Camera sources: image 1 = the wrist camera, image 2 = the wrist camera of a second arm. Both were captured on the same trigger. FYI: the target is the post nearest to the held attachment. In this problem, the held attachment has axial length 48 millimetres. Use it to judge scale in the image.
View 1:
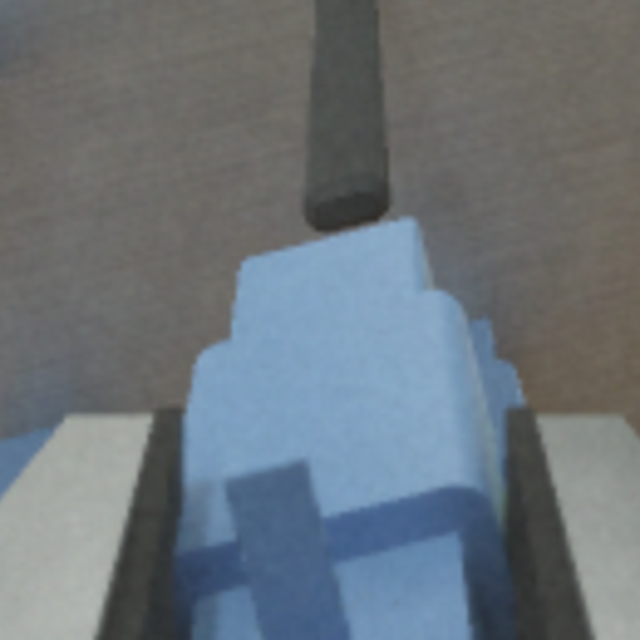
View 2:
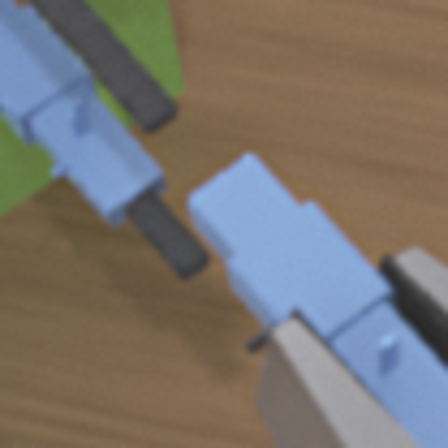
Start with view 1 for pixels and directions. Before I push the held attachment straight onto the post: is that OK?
Yes. It's lined up and straight, so slide it straight on.

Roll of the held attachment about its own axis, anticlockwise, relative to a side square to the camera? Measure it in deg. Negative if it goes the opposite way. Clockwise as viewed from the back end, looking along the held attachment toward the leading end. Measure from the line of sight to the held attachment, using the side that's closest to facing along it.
+14

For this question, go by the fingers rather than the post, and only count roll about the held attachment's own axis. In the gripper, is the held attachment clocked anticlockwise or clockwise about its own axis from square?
anticlockwise

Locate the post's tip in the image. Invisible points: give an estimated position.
(346, 208)

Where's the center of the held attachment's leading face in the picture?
(344, 302)

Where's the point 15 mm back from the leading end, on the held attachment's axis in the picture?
(343, 454)

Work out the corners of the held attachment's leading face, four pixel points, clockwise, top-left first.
(238, 258), (416, 213), (449, 346), (272, 391)

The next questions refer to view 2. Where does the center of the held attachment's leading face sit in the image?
(222, 188)

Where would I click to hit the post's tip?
(164, 122)

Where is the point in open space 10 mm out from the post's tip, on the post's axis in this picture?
(210, 173)

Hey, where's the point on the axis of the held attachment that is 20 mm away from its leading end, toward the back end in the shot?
(317, 295)

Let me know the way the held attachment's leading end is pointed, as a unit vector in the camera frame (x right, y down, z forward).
[-0.64, -0.72, 0.26]

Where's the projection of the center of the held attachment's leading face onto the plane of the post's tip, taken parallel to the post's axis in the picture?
(163, 122)

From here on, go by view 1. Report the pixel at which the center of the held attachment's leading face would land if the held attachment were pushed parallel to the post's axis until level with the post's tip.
(344, 208)
